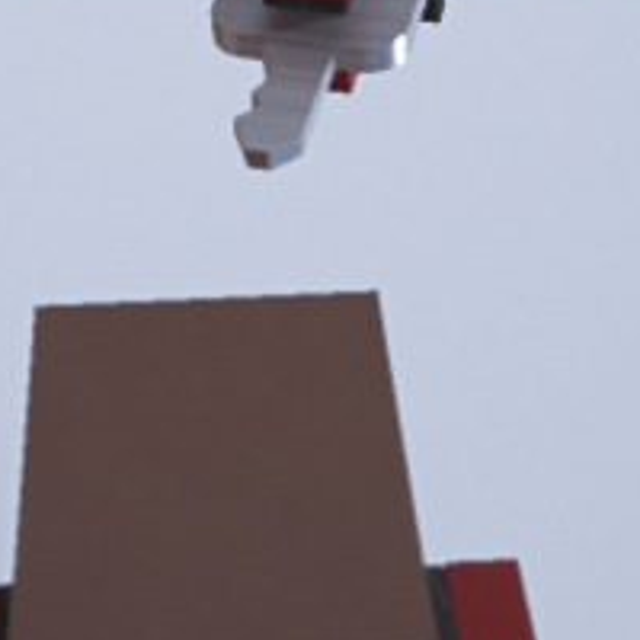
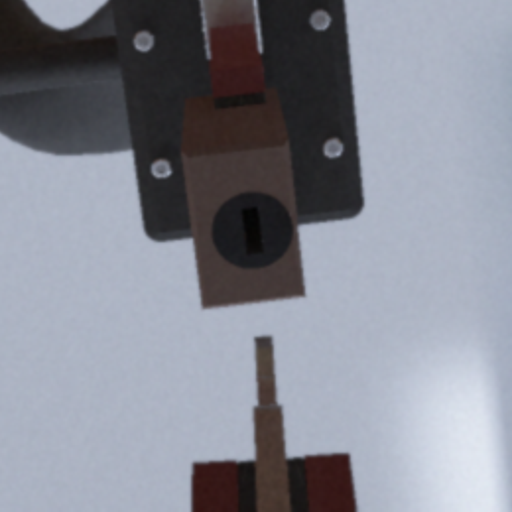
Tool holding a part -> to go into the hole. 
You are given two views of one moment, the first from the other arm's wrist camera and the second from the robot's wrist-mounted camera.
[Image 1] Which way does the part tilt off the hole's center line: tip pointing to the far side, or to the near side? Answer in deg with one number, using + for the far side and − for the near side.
2

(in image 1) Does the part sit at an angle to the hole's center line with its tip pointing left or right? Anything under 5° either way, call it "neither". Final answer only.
left
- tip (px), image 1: [257, 160]
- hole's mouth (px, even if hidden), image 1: [218, 374]
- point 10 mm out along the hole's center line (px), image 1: [214, 293]
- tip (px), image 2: [263, 342]
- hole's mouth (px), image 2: [252, 230]
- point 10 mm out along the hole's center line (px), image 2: [254, 254]
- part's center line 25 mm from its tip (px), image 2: [273, 497]
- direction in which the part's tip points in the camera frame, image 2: [-0.04, -0.49, 0.87]
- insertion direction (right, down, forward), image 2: [-0.04, -0.19, 0.98]
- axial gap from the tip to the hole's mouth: 28.7 mm
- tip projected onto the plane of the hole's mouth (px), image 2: [254, 258]
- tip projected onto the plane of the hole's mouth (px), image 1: [276, 371]

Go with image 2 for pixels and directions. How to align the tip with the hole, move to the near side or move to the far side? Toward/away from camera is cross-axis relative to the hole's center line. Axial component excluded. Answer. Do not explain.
near side

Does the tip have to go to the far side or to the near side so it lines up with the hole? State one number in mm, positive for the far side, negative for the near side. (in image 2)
-5.2
